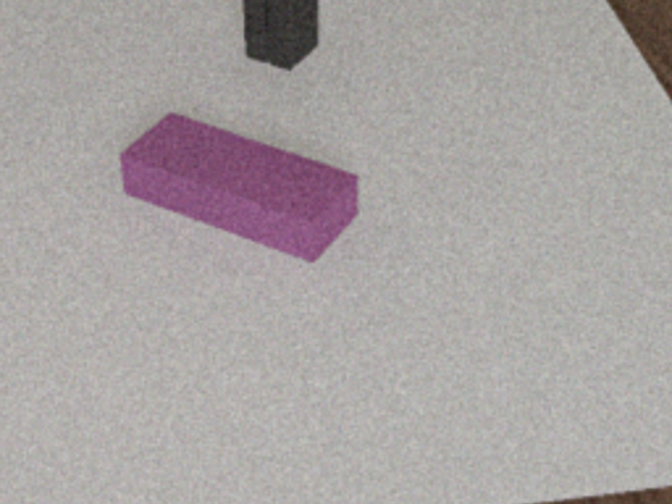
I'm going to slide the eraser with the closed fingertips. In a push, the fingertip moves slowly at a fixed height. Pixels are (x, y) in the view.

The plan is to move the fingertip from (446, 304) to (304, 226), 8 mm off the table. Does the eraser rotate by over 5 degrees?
No.
